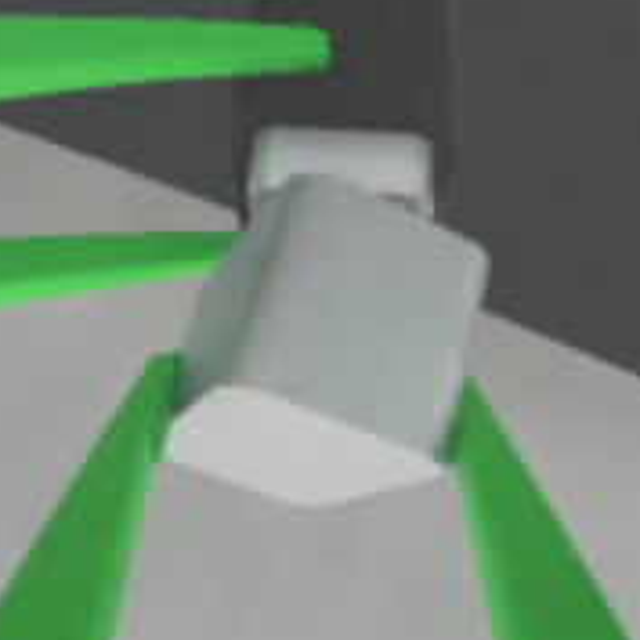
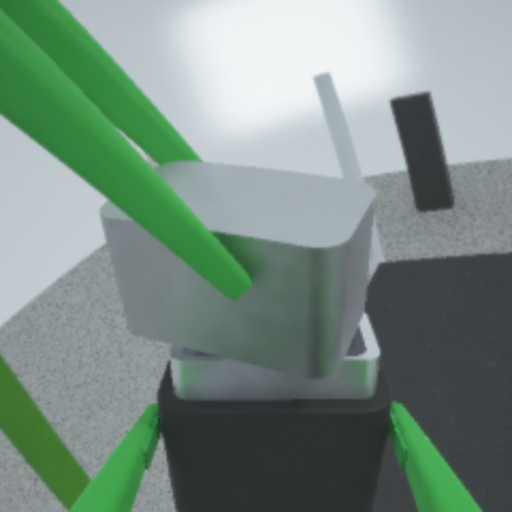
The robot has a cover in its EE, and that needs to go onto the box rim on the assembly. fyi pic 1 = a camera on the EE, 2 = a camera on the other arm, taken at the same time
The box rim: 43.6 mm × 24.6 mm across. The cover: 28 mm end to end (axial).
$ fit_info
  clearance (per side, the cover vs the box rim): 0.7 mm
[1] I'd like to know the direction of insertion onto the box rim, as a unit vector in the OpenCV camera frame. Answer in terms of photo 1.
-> [0.06, -0.93, 0.36]
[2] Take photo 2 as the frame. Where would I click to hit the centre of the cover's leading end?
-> [244, 314]
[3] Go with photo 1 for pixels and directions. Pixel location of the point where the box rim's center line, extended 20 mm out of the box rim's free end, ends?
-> [329, 391]
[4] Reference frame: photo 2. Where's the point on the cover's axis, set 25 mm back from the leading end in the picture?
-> [237, 208]
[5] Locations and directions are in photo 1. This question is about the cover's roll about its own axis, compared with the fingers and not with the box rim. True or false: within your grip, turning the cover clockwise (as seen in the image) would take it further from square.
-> True
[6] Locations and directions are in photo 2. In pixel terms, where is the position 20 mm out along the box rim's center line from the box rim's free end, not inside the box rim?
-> [274, 244]
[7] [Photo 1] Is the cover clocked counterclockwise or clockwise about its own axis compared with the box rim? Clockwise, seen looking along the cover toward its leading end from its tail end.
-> Clockwise
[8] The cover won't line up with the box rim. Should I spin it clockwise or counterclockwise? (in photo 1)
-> Spin it 22.0° counterclockwise.
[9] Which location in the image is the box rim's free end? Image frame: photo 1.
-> [336, 265]
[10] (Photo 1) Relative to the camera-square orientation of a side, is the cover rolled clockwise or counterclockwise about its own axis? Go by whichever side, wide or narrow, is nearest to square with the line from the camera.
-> Clockwise
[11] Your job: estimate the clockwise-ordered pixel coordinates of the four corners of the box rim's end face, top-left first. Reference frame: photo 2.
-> [184, 310], [364, 309], [383, 359], [166, 360]
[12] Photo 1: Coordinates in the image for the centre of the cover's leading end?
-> [331, 274]
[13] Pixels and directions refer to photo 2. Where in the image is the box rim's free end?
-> [274, 331]
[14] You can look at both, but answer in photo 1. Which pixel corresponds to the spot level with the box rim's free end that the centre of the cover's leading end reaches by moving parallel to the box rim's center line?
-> [333, 246]
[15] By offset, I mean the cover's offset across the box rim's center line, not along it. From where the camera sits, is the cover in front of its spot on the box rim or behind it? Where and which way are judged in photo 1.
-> in front
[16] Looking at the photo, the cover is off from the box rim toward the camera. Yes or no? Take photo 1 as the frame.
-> Yes
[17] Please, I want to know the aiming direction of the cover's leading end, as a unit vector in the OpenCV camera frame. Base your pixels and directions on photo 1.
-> [0.27, -0.89, 0.37]
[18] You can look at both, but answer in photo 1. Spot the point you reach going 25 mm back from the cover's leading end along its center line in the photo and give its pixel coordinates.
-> [282, 437]
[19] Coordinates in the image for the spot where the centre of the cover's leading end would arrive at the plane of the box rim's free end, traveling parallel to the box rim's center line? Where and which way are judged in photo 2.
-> [245, 333]
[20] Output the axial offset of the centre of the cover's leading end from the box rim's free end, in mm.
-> 4.6 mm
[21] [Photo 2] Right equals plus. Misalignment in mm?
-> -6.3 mm
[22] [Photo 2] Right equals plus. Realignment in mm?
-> 6.3 mm
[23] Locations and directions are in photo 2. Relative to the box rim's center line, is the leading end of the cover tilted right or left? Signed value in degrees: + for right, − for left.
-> 1.4
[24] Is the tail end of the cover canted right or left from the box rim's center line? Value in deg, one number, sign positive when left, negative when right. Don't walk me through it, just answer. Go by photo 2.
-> 1.4
